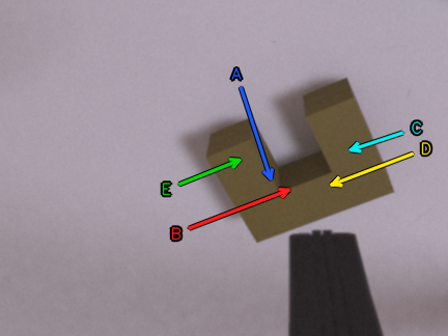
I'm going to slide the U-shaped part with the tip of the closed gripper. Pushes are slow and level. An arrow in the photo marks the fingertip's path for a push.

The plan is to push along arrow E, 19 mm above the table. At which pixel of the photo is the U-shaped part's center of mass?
(303, 167)

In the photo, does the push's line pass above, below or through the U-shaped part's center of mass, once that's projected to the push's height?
Above it

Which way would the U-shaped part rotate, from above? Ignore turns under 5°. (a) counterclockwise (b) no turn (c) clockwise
c
